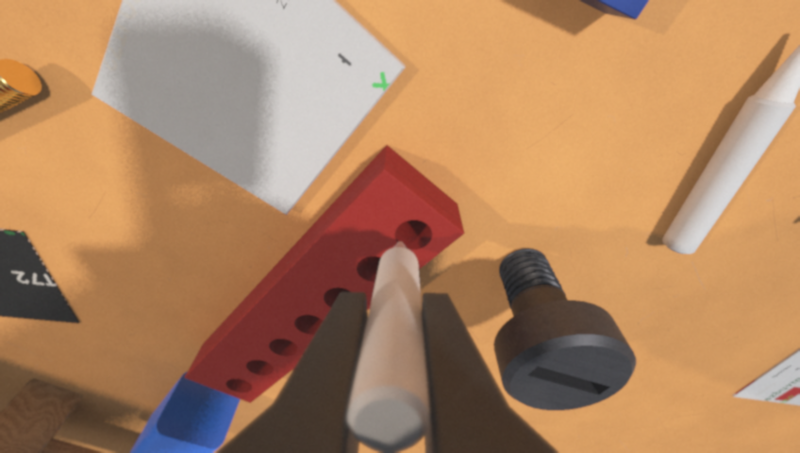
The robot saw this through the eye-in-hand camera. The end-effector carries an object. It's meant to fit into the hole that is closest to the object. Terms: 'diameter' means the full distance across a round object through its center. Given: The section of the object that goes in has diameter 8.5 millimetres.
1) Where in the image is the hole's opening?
(413, 235)

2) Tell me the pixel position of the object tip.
(400, 243)

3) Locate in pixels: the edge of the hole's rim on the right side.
(432, 235)

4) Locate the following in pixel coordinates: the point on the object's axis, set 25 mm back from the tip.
(398, 276)

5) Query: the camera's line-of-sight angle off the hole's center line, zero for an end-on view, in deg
37.2 degrees

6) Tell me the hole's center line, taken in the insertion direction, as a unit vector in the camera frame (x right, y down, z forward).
[0.01, -0.58, 0.81]

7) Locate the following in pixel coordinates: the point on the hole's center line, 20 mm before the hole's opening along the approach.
(415, 279)

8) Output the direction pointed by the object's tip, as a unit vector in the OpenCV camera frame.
[0.02, -0.27, 0.96]

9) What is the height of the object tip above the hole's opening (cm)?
0.17 cm

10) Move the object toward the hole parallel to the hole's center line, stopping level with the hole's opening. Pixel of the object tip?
(400, 240)

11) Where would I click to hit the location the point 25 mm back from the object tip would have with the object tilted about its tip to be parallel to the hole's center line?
(399, 304)

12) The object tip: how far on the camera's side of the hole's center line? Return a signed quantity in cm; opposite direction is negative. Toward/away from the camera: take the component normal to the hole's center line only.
-0.22

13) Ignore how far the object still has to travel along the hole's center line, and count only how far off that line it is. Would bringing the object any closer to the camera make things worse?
No

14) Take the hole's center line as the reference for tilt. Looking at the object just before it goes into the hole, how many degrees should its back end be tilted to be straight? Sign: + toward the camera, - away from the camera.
-20.0°

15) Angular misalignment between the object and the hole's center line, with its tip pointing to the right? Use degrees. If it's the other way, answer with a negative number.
0.4

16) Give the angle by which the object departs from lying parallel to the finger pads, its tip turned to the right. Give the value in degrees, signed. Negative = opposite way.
0.9

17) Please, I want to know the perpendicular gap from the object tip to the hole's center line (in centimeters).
0.48 cm
